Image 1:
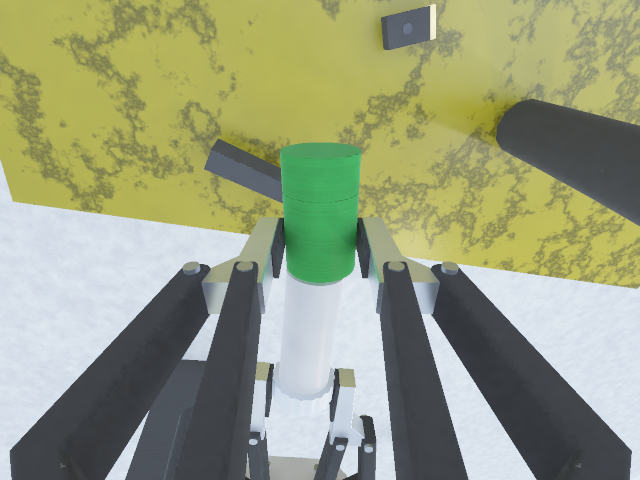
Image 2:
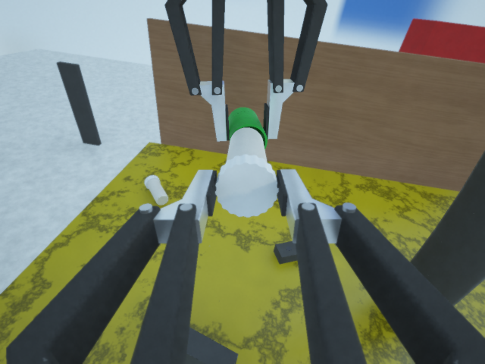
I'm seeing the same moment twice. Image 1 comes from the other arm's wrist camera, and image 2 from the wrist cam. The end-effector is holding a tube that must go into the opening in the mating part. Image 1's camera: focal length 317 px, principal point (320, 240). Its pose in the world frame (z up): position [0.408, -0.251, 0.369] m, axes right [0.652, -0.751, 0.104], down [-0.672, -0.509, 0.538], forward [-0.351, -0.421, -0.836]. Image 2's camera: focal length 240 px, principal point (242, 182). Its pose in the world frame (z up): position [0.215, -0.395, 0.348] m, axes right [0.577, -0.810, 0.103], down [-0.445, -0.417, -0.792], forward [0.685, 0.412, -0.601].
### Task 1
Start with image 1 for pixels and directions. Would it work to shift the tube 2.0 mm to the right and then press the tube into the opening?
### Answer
No. Swing the tube's tail end 6.1 deg to the right and 3.7 deg away from the viewer, pivoting on its tip. Then make that move, and slide it straight in.
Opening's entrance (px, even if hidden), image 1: (320, 263)
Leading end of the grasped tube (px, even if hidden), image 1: (316, 268)
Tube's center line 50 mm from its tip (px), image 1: (305, 359)
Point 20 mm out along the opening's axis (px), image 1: (320, 301)
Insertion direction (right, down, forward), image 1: [0.00, -0.89, -0.46]
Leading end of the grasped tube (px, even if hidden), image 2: (246, 143)
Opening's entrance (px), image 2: (248, 142)
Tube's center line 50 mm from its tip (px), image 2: (246, 173)
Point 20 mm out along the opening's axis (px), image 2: (252, 154)
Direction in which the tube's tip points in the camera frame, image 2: [0.01, -0.48, 0.88]
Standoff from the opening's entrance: 2.2 mm
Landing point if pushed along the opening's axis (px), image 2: (246, 142)
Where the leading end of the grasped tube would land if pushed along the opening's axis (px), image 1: (315, 263)
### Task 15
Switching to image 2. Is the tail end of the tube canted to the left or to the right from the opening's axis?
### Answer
Left
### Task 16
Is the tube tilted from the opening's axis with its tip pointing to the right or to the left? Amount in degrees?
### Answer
Right, 4.9 deg
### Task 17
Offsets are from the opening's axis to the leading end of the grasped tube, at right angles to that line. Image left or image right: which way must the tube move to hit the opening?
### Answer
Image right
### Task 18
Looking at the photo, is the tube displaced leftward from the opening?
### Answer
Yes
